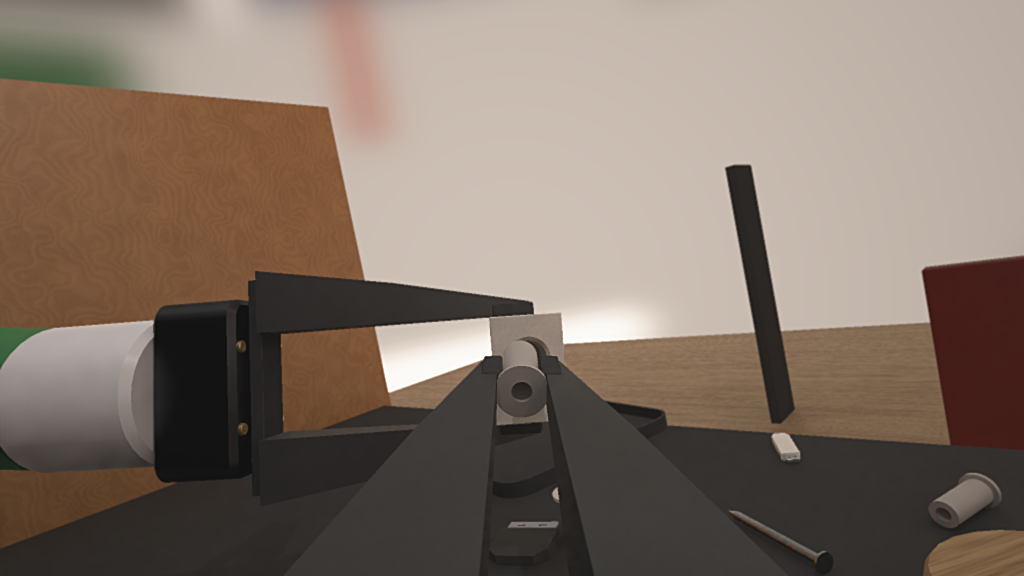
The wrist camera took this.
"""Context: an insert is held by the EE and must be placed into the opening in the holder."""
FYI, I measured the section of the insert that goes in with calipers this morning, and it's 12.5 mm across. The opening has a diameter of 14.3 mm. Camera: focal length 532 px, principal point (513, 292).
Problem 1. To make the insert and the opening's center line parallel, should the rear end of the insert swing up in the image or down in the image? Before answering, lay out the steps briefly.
Leading end at (519, 356)
30 mm back along its center line: (521, 387)
If it were straight, that would be at (524, 358)
The difference has a component of 29.6 px down in the image
At about 3.24 px/mm, that's 29.6 / 3.24 = 9.1 mm
Its rear end leans asin(9.1 / 30) = 18° that way, so its leading end points up in the image
So: up
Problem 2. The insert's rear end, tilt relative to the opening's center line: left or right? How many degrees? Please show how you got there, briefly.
Leading end at (519, 356)
30 mm back along its center line: (521, 387)
If it were straight, that would be at (524, 358)
The difference has a component of 3.1 px left
At about 3.2 px/mm, that's 3.1 / 3.2 = 1.0 mm
Its rear end leans asin(1.0 / 30) = 2° that way, so its leading end points right
So: 2° left
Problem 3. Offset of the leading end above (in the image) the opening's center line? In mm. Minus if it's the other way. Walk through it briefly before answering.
Leading end at (519, 356), opening at (529, 358)
Gap along the axis ≈ 13.4 mm
Pushed straight in, it lands at (518, 356)
Its miss has a component of 2.0 px up in the image
Scale that way ≈ 2.56 px/mm
Offset = 2.0 / 2.56 = 0.8 mm
So: 0.8
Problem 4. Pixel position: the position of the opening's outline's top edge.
(529, 340)
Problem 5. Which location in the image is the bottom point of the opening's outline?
(529, 376)
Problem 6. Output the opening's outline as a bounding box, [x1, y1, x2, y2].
[511, 340, 547, 376]
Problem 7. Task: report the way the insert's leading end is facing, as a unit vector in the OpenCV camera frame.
[-0.01, -0.20, 0.98]
